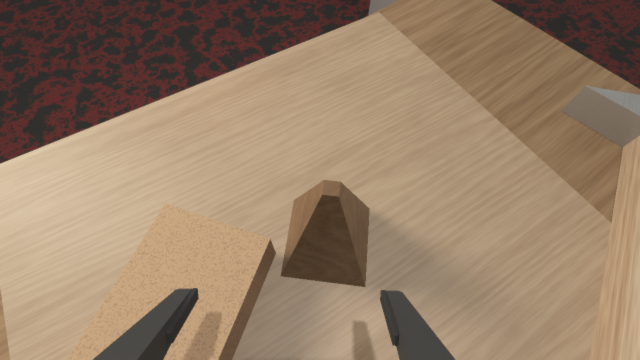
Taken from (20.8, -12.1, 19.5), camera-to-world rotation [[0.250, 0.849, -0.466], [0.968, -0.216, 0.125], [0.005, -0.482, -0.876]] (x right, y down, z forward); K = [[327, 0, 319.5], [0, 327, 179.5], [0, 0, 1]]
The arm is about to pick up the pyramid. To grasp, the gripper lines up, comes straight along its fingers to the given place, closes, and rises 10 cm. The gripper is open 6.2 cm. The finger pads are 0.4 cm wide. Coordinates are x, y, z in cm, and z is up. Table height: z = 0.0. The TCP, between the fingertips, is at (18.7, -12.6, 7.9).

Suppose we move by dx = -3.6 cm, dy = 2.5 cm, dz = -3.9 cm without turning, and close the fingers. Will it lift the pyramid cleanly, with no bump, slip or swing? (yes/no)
yes

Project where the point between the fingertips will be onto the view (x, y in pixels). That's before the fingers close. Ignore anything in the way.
(328, 222)
